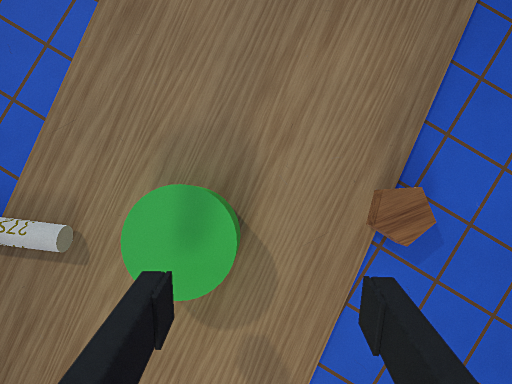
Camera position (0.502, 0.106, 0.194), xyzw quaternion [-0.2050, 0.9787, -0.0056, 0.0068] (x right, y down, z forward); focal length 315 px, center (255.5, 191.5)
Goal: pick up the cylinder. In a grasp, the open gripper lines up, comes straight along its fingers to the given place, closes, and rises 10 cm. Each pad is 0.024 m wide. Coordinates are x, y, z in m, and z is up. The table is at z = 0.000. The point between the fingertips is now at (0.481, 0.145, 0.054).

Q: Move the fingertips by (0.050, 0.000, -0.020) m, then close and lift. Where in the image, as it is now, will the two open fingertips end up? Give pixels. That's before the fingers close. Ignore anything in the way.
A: (95, 242) and (257, 246)

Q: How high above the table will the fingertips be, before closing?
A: 0.033 m

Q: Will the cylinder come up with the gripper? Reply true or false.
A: false

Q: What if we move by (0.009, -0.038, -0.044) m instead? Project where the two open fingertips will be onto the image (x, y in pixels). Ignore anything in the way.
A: (206, 205) and (348, 209)

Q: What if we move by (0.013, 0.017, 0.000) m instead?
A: (131, 318) and (318, 323)

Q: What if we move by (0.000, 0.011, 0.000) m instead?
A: (163, 317) and (350, 322)

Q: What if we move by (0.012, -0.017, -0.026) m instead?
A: (179, 240) and (337, 244)

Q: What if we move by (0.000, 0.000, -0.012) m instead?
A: (180, 287) and (352, 291)
